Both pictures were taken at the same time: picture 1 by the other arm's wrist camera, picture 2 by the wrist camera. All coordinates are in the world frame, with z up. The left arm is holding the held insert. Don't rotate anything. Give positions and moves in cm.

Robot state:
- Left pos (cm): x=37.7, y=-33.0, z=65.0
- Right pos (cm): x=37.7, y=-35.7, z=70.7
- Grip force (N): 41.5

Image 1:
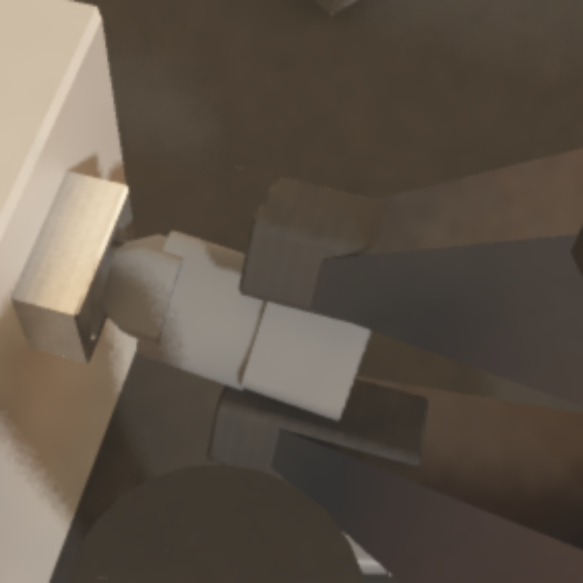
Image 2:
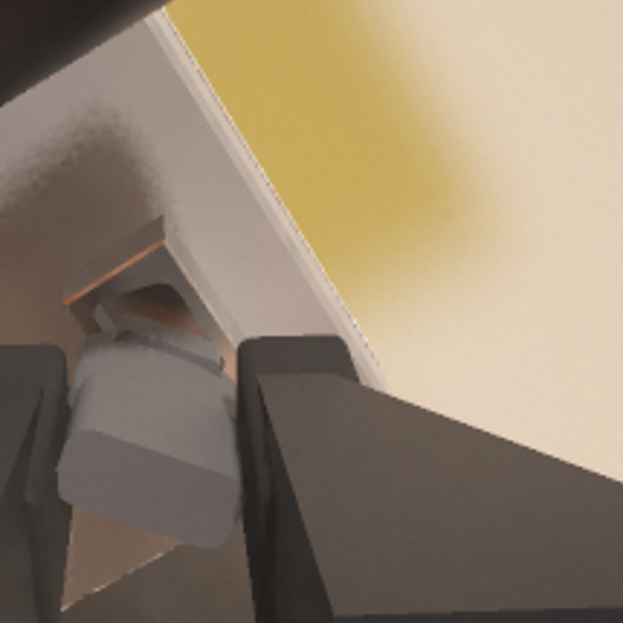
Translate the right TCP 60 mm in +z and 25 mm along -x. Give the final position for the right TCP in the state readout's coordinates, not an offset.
x=35.2, y=-35.7, z=76.7
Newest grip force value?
41.5 N
